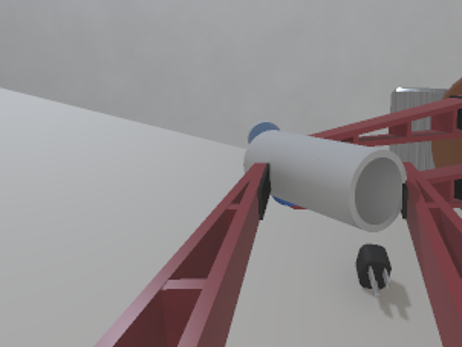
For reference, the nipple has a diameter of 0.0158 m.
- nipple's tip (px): (293, 187)
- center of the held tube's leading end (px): (270, 161)
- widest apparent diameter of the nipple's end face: 38 px
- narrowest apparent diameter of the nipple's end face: 35 px
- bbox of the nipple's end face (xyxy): [275, 169, 311, 205]
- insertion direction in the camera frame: [-0.22, -0.08, 0.97]
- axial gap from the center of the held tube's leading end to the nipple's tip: 4.5 mm
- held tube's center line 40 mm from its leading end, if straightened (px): (287, 194)
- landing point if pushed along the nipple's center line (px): (269, 158)

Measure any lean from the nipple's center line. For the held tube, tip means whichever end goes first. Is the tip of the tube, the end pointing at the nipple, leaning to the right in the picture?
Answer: No

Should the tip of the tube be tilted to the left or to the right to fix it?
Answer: The tip should be tilted to the right.

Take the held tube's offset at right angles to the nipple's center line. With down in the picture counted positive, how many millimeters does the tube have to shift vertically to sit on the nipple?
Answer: 10.2 mm
